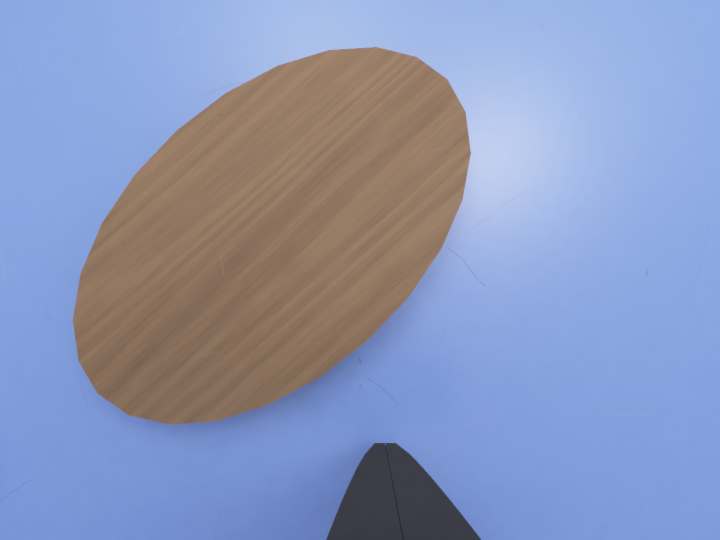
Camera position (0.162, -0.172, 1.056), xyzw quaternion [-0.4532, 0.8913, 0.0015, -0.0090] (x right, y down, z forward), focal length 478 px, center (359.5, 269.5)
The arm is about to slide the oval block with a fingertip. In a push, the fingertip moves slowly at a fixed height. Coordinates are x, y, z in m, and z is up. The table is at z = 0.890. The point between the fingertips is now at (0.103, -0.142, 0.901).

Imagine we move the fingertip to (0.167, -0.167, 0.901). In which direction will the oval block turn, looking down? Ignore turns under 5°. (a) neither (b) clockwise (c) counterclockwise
c

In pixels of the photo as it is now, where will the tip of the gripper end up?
(331, 262)

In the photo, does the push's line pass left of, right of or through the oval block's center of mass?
Right of it

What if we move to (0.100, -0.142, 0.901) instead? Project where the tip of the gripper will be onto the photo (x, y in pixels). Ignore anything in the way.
(389, 472)

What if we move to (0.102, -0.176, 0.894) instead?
(465, 399)
